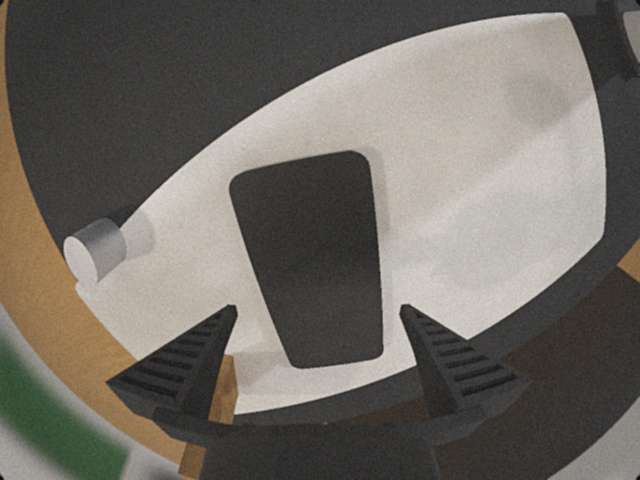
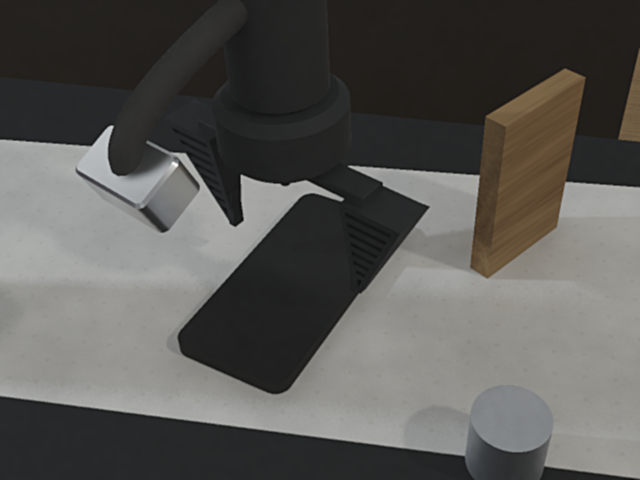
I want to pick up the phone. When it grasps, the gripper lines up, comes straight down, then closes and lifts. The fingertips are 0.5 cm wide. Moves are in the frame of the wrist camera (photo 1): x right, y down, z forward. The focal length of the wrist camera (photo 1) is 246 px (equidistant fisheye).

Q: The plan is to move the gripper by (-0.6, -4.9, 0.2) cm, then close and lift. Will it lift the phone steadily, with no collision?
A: Yes.

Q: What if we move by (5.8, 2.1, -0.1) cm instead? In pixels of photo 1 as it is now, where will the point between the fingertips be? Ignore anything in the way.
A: (425, 343)
